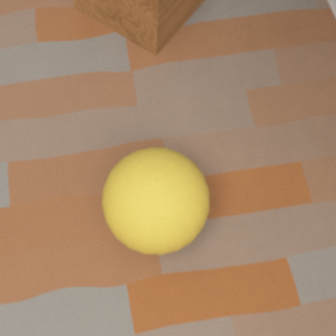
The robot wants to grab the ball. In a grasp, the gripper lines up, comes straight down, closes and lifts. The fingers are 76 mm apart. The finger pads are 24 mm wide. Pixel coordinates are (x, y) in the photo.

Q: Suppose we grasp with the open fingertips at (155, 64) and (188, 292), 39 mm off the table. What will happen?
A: The fingers miss it, and close on air.
